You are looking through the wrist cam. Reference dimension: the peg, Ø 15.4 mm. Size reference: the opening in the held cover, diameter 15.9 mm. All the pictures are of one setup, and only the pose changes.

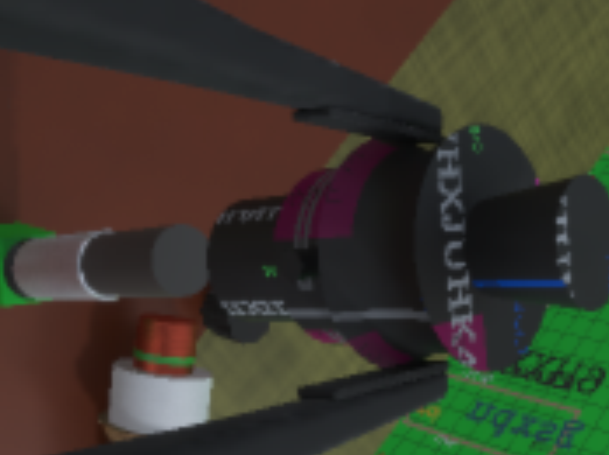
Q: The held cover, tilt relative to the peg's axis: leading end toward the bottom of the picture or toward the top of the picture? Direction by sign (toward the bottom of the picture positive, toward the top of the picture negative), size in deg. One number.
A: 0
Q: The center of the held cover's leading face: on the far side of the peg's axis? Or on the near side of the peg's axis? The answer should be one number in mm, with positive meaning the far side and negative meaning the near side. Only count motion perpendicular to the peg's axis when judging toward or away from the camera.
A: -1.6
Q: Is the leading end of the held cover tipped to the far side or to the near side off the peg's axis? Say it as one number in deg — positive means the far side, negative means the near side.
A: -9

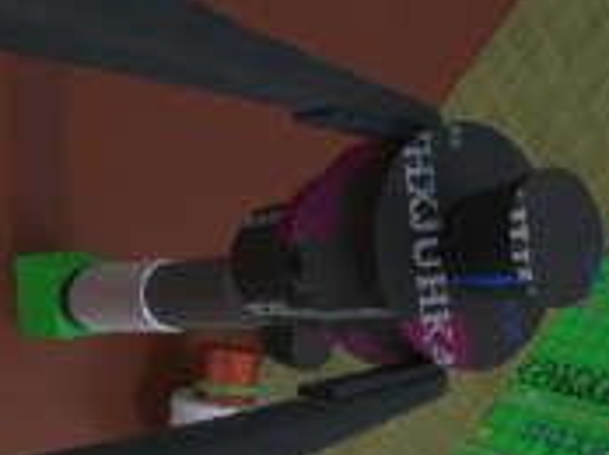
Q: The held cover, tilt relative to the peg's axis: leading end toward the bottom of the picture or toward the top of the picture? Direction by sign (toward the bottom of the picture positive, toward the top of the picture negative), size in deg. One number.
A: 0
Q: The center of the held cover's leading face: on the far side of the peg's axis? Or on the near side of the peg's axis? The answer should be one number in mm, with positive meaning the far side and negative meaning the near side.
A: 0.4
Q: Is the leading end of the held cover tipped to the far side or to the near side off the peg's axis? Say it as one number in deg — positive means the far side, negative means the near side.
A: 0

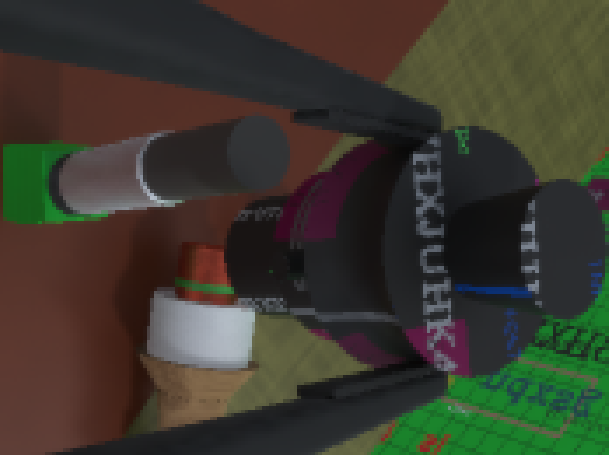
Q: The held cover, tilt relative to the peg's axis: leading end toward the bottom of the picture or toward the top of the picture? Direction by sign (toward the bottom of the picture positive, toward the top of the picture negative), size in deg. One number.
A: 0
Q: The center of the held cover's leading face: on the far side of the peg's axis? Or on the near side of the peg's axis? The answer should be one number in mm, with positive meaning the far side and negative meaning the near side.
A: -4.0
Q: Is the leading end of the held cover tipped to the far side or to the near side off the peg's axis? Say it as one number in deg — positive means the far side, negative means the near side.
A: 0

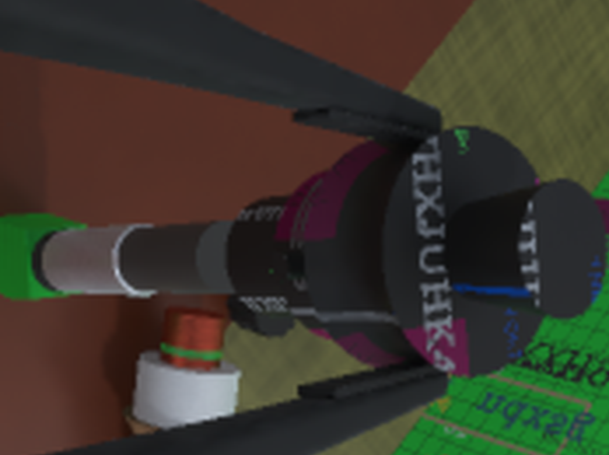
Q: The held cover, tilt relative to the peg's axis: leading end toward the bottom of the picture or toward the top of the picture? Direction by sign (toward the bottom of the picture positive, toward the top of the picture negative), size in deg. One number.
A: 0
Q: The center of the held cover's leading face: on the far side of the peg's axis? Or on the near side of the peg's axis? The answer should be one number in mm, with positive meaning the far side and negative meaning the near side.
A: 0.0
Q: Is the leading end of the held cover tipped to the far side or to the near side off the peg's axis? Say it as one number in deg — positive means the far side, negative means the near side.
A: 0

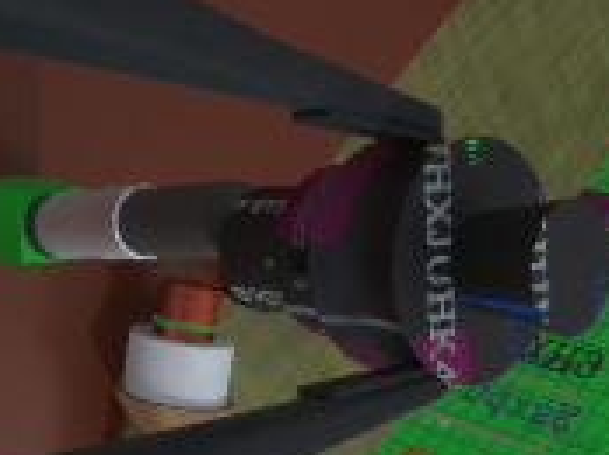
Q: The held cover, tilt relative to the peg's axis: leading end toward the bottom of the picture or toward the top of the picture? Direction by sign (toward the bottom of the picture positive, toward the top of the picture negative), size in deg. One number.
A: -2
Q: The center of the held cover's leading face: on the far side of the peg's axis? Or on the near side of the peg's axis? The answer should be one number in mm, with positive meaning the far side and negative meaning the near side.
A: 1.6
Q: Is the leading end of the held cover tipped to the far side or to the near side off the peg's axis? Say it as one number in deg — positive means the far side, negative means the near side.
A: -2

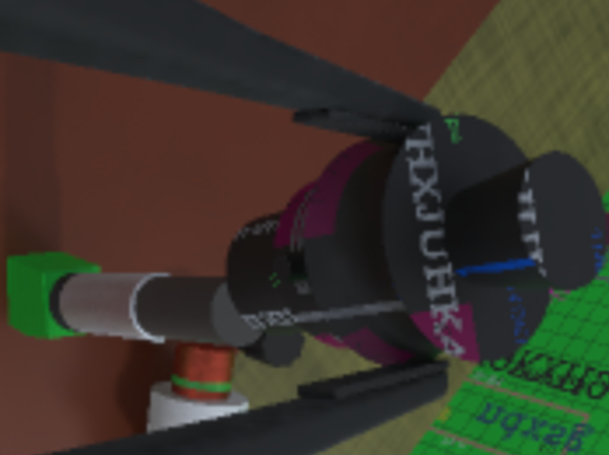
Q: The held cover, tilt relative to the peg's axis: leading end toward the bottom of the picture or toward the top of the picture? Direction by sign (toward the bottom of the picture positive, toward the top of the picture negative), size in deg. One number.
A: 6
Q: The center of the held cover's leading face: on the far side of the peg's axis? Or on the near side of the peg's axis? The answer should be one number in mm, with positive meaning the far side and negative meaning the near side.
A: -9.7
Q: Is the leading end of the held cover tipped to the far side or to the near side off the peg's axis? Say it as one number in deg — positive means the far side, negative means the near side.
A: 0

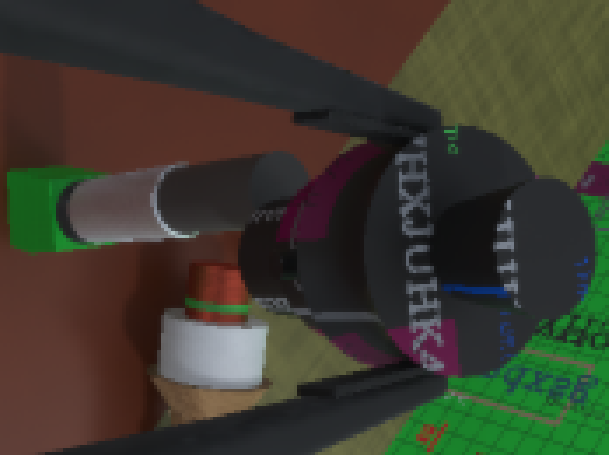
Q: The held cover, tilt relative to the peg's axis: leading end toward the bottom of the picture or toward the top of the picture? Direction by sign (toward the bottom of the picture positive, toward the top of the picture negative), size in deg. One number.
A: 1
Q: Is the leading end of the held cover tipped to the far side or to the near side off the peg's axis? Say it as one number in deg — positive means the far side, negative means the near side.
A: 7

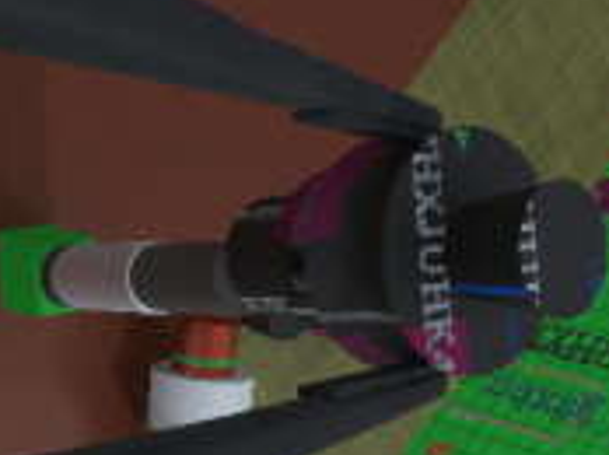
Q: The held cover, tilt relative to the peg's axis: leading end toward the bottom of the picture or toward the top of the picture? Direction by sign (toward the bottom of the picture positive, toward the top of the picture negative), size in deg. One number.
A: 0
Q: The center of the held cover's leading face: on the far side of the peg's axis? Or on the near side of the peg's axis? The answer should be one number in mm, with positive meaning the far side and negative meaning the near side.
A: -0.4
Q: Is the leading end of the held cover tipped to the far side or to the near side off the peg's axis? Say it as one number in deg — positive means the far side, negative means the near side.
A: 0
